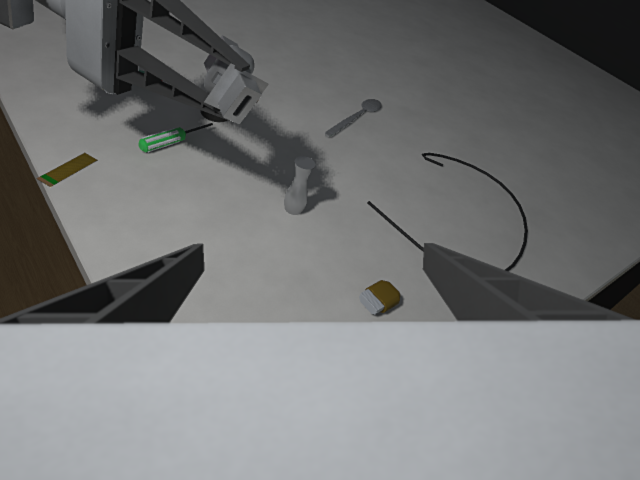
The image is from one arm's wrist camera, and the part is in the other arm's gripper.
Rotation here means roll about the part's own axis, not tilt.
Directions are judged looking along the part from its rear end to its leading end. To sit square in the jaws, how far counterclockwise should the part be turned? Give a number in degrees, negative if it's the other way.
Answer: -21

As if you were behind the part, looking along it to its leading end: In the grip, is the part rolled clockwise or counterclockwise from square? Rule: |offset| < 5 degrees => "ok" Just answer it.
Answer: Counterclockwise

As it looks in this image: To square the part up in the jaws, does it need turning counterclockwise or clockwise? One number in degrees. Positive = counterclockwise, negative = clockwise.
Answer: 21
